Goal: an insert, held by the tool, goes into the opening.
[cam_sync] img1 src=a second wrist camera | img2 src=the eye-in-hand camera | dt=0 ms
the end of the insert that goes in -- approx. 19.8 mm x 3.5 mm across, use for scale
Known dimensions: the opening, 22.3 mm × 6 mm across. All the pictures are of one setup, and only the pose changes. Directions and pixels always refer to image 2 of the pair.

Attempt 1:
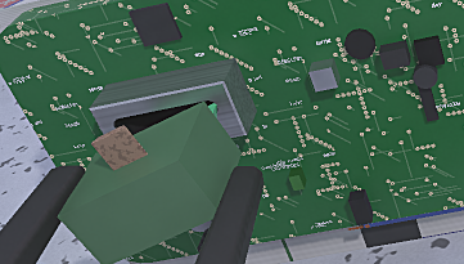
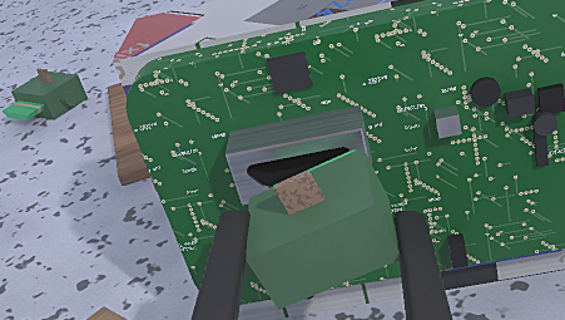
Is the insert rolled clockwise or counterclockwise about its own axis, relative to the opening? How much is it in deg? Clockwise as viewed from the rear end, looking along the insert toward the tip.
counterclockwise, 12.8°

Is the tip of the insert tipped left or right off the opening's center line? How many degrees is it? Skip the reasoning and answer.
left, 3.1°

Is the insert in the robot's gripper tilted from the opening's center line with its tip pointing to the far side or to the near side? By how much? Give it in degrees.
far side, 1.8°

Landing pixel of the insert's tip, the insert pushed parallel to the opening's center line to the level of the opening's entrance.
[317, 165]

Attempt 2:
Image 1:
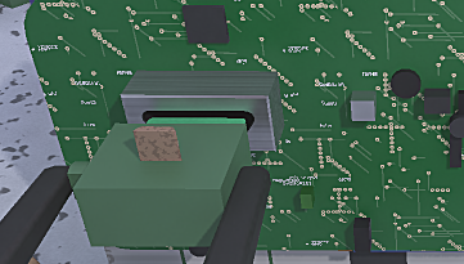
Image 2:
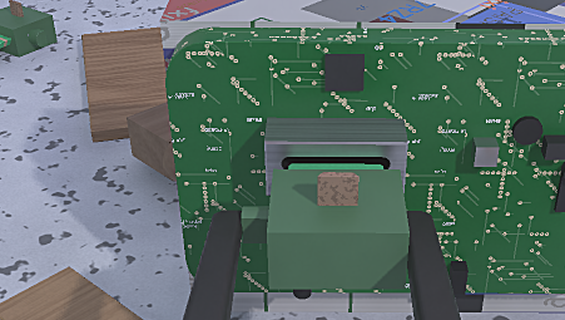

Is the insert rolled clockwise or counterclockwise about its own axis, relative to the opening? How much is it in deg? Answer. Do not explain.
0.0°

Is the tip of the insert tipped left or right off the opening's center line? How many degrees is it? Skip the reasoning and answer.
0.0°

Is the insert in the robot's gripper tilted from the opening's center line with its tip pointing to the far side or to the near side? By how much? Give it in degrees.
0.0°

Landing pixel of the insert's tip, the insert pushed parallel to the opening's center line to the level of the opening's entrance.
[335, 170]

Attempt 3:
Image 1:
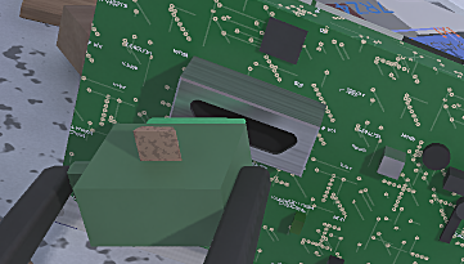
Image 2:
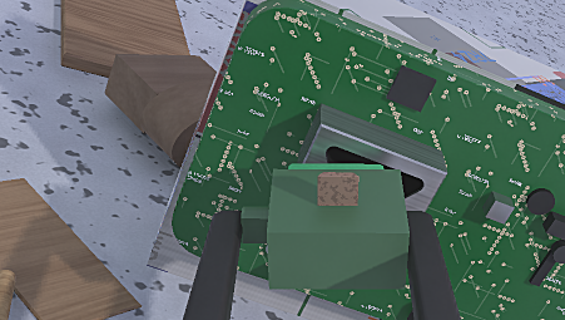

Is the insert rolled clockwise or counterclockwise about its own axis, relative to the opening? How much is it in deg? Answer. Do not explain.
counterclockwise, 22.7°

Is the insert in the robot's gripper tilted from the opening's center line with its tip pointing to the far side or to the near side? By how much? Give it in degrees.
near side, 3.0°

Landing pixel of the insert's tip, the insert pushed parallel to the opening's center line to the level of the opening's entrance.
[335, 164]

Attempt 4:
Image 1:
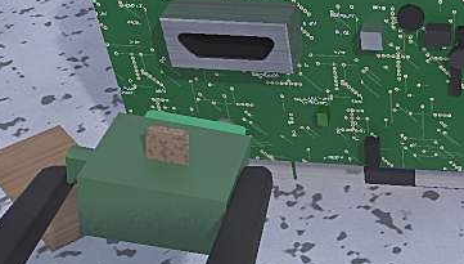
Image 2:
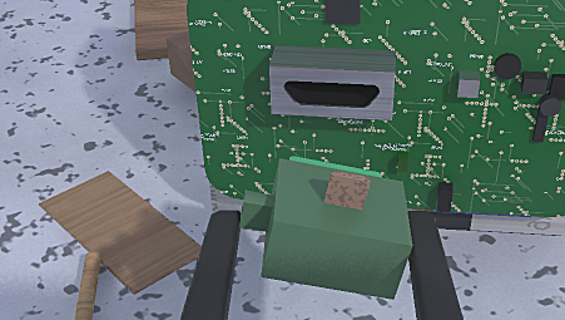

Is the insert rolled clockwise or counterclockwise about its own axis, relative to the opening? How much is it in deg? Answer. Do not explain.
clockwise, 12.1°

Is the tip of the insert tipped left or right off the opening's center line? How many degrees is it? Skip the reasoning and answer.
left, 4.5°

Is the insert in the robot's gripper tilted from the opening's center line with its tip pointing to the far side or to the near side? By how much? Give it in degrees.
far side, 5.8°

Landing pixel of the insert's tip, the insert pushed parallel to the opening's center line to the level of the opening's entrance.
[344, 95]

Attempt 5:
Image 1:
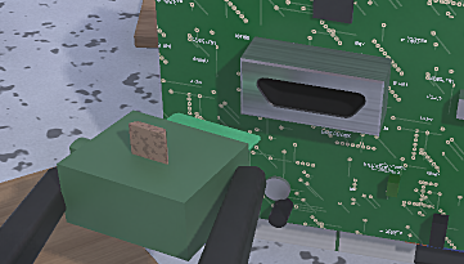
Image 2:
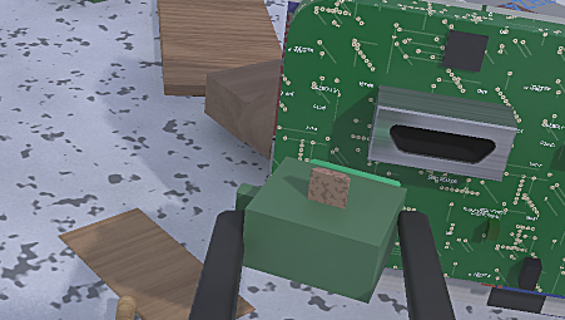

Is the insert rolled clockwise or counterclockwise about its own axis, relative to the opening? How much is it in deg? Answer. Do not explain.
counterclockwise, 0.9°

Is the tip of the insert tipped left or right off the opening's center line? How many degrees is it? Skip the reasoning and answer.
right, 12.9°

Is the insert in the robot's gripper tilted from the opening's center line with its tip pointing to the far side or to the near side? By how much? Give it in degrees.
far side, 2.8°

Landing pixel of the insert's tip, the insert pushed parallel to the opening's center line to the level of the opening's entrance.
[356, 159]

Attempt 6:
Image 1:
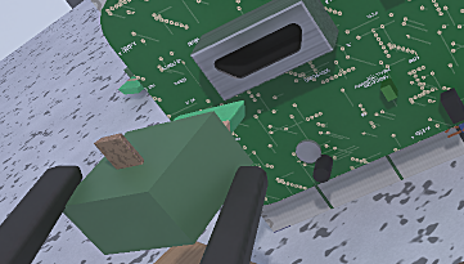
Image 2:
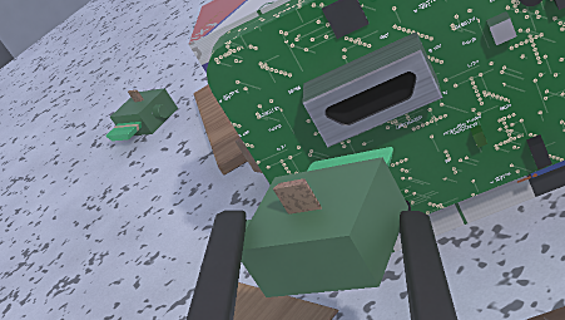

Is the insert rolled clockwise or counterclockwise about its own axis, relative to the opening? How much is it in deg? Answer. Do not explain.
clockwise, 0.7°

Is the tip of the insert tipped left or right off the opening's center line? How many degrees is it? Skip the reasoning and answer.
right, 19.3°

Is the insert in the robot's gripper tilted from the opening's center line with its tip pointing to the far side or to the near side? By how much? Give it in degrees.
near side, 8.6°

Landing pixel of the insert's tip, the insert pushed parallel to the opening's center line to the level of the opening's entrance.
[351, 106]
